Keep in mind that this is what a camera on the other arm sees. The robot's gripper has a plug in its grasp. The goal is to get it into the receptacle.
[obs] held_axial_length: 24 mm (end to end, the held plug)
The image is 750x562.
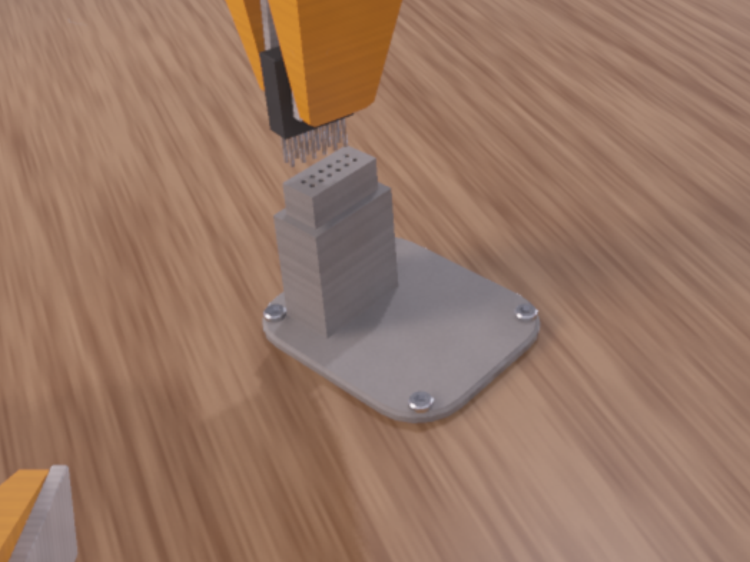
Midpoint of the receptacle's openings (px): (329, 170)
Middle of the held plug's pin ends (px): (316, 153)
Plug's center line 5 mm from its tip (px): (313, 132)
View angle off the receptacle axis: 58°
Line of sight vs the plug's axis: 63°
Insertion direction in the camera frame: [0.06, 0.86, 0.50]
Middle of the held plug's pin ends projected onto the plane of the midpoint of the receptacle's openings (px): (319, 184)

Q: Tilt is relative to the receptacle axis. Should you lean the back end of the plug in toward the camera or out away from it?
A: toward

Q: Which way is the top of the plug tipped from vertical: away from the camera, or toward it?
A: away

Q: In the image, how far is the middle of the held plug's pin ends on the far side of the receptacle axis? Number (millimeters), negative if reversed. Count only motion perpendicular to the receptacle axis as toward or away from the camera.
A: -5.2

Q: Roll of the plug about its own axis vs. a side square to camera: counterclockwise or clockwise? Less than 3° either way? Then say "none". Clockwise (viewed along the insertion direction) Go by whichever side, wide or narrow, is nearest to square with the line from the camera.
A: Counterclockwise

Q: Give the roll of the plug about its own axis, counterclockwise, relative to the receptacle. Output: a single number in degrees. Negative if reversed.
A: -12

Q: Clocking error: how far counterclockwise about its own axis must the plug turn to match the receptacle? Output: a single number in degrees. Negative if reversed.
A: 12

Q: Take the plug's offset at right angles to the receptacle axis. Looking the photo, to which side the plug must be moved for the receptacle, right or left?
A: Right

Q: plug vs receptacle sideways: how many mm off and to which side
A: 2.4 mm, left
